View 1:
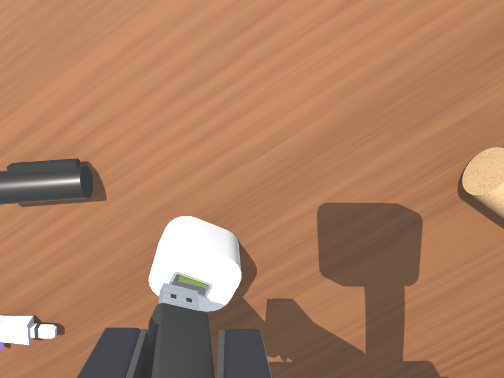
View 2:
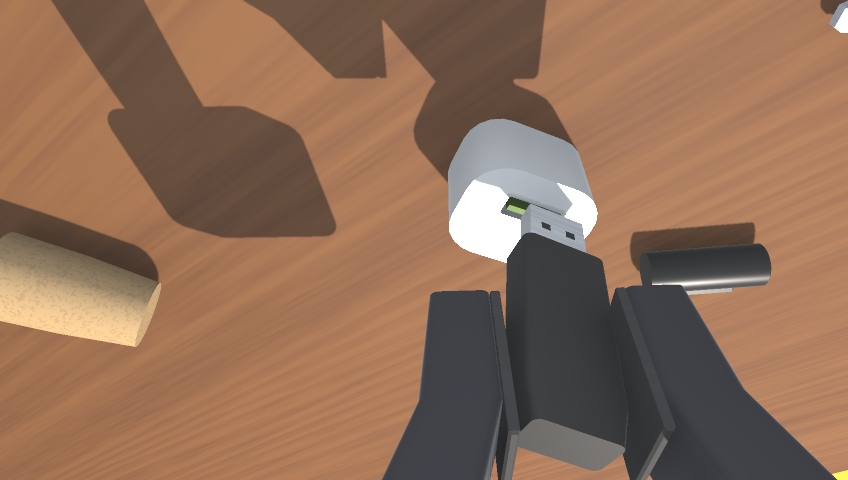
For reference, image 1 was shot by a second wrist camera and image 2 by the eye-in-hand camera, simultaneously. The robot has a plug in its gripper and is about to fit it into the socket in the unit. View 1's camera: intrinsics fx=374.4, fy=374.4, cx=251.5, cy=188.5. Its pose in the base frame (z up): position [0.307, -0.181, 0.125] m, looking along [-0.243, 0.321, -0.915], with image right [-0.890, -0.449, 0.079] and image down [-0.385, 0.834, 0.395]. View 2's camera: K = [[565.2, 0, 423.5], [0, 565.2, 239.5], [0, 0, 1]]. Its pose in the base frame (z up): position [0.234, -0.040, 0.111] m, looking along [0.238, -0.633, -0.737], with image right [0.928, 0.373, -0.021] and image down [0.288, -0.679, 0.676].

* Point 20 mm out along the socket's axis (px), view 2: (543, 282)
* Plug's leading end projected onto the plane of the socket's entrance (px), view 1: (179, 285)

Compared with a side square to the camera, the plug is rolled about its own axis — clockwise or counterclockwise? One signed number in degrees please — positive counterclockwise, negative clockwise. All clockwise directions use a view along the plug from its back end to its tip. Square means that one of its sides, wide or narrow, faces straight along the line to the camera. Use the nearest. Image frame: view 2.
-32
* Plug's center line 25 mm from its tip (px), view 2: (557, 310)
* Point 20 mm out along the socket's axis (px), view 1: (186, 328)

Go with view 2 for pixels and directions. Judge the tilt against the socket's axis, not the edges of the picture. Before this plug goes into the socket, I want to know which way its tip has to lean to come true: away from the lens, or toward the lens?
Toward the lens

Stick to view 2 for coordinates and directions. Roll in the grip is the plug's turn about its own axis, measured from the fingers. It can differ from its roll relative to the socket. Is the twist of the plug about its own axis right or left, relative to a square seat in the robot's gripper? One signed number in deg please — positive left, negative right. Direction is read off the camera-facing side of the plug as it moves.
-23
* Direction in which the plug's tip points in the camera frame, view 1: [-0.18, -0.43, 0.88]

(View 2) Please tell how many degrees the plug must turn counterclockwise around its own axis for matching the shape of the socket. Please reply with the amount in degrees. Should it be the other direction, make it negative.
-1
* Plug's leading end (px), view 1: (178, 291)
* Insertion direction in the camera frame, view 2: [0.02, -0.68, 0.74]
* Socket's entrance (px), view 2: (530, 213)
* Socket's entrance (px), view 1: (190, 285)

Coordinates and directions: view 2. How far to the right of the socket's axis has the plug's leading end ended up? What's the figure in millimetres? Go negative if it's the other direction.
3.8

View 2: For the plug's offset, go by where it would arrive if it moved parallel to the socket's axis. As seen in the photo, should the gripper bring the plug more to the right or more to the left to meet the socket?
It should bring it more to the left.
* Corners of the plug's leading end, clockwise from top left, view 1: (163, 282), (198, 290), (193, 300), (159, 292)

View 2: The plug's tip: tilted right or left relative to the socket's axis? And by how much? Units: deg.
5 degrees right

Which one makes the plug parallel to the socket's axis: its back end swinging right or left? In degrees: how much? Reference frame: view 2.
5 degrees right
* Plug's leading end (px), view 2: (551, 221)
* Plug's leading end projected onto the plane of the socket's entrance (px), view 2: (549, 211)
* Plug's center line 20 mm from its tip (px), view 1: (179, 338)

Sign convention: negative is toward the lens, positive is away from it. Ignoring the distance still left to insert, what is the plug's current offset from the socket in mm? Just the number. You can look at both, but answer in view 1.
0.8

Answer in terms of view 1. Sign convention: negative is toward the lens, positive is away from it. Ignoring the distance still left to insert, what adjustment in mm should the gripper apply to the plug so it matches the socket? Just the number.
-0.8

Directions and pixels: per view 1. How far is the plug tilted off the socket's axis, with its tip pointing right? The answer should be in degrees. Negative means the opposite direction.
-6
